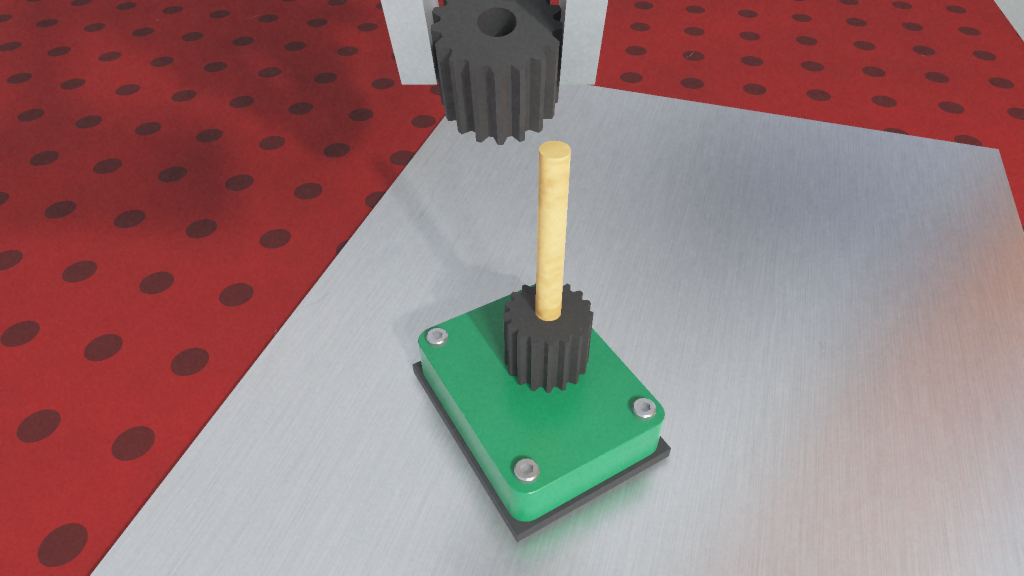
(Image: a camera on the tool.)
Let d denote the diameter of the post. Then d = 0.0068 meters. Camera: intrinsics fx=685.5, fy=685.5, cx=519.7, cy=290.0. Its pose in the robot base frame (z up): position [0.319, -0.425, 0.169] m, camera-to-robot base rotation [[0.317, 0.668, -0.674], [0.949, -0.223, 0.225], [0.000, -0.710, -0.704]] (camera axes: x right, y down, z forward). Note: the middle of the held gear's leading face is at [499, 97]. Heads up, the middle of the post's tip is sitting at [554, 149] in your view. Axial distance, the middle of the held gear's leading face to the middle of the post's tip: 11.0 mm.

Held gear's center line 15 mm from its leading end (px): [497, 41]
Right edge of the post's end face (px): [570, 149]
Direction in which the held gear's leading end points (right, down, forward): [0.00, 0.42, 0.91]
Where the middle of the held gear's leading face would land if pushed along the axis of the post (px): [500, 144]
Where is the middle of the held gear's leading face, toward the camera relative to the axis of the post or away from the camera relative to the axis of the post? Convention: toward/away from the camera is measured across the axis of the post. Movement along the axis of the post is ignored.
Away
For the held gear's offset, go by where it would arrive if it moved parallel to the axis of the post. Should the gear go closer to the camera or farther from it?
Closer
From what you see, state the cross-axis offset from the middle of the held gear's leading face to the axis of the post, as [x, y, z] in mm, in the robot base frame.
[5.6, 10.2, 0.0]
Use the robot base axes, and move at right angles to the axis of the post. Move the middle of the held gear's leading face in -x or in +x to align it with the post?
+x
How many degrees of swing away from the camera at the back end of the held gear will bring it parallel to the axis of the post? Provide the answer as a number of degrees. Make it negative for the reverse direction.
21
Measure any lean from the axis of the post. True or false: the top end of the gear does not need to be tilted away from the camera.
False
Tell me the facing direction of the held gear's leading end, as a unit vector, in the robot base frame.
[-0.34, 0.11, -0.94]
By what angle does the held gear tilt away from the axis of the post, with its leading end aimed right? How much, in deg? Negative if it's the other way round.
0
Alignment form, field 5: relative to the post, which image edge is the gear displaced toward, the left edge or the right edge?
Left edge
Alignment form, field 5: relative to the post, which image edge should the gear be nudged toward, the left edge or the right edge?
Right edge
